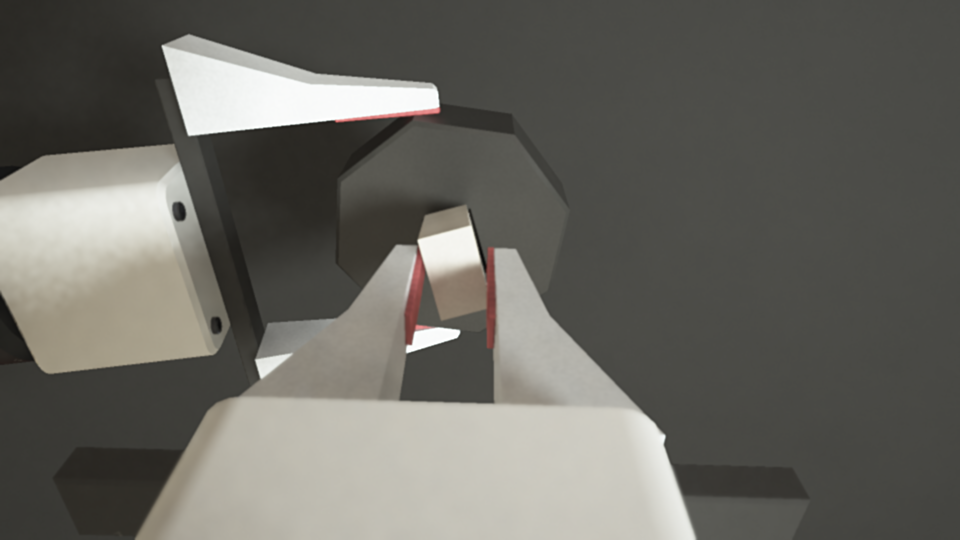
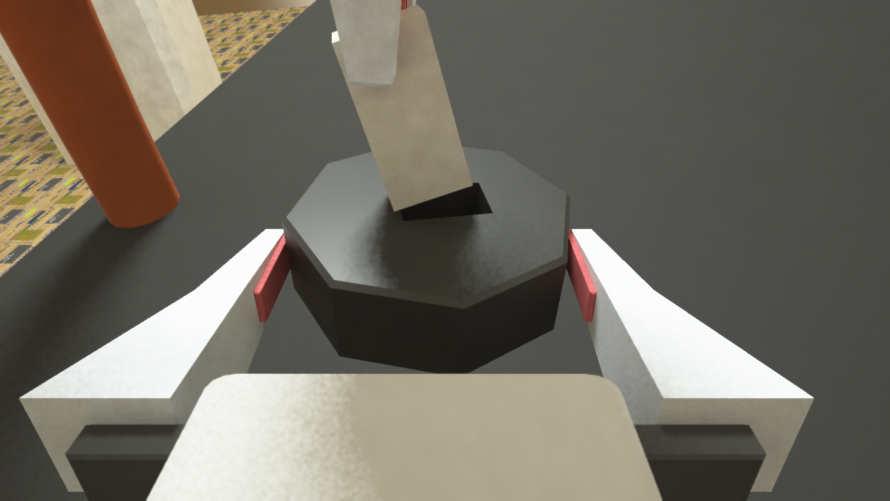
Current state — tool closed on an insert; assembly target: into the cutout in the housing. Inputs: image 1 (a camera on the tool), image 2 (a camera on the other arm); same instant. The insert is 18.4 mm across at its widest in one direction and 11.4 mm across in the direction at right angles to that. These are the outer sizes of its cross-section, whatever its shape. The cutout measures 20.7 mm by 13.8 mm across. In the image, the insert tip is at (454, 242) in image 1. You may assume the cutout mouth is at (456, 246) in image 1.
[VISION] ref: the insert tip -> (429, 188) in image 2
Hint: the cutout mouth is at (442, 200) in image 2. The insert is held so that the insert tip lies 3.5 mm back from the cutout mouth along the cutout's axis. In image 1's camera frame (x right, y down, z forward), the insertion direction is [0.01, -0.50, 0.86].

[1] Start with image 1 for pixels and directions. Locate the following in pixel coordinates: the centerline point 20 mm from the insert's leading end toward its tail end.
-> (454, 257)
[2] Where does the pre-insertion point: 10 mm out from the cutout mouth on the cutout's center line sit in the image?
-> (454, 264)
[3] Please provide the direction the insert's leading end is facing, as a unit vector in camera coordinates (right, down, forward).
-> [-0.05, -0.23, 0.97]
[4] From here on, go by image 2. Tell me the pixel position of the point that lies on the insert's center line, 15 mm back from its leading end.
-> (410, 128)
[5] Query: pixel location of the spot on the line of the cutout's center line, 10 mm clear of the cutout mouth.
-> (443, 163)
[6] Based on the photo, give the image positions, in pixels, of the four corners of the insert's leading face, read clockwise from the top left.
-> (389, 190), (462, 166), (472, 185), (394, 211)
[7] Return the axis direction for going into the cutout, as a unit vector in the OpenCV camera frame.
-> [-0.02, 0.79, 0.61]
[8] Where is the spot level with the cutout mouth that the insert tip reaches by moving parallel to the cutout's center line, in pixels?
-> (429, 200)
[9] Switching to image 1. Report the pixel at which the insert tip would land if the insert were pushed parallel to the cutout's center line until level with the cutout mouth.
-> (454, 236)
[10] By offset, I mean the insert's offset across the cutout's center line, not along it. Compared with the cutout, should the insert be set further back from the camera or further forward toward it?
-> Further back
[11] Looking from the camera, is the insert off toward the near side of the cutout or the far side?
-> Near side
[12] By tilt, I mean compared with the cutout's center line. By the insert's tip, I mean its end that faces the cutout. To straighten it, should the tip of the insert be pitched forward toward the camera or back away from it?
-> The tip should be pitched forward toward the camera.
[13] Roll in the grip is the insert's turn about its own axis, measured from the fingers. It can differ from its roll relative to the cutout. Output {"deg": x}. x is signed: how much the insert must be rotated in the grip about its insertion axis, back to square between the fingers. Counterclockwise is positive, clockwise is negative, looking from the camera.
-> {"deg": -16}
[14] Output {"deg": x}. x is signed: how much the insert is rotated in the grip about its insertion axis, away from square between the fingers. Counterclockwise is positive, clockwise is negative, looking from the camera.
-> {"deg": 16}
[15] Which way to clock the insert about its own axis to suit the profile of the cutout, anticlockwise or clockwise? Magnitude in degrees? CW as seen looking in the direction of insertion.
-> 0°
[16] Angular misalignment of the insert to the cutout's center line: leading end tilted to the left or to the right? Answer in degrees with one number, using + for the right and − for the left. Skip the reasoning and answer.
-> -1
